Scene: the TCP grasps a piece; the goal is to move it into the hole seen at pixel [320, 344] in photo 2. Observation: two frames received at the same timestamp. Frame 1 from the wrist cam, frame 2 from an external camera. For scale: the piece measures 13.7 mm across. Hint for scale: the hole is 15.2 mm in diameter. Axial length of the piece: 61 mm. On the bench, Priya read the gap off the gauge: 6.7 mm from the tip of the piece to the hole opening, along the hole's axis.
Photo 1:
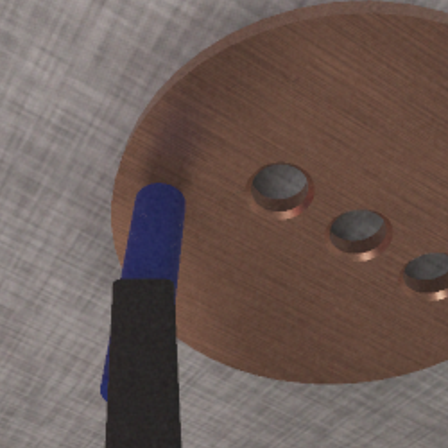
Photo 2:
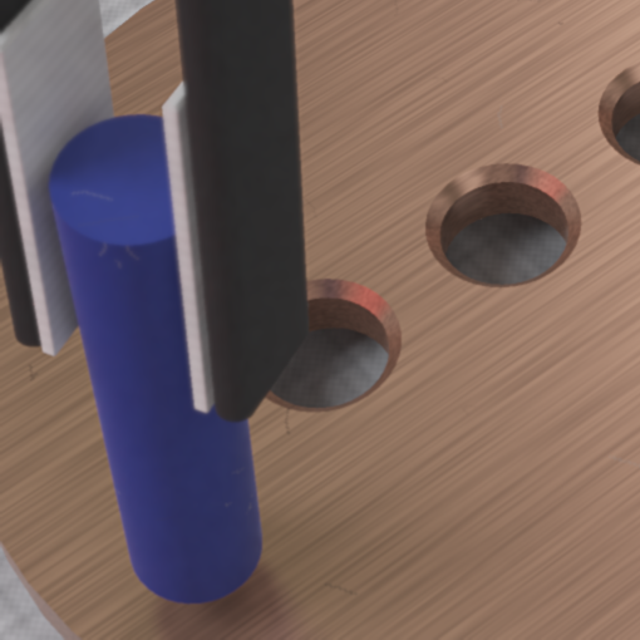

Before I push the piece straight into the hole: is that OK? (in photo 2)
No. Swing the piece's rear end 5° left, pivoting on its tip. Shift the piece 18.5 mm right and 25.3 mm to the far side. Then guide it straight in.
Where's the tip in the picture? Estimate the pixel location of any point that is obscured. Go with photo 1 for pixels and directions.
[160, 203]
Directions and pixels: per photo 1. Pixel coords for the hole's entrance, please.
[279, 192]
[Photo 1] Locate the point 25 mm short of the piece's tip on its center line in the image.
[150, 269]
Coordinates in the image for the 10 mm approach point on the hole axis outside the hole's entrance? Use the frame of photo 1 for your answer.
[279, 213]
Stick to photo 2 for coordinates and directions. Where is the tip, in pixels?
[196, 545]
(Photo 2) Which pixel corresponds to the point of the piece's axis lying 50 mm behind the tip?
[147, 260]
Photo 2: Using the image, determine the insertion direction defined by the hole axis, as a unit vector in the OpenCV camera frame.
[0.03, 0.58, 0.81]
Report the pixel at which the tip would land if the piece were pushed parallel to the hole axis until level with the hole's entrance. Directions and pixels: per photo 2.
[206, 576]
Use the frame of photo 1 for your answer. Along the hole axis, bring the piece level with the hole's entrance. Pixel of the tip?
[163, 189]
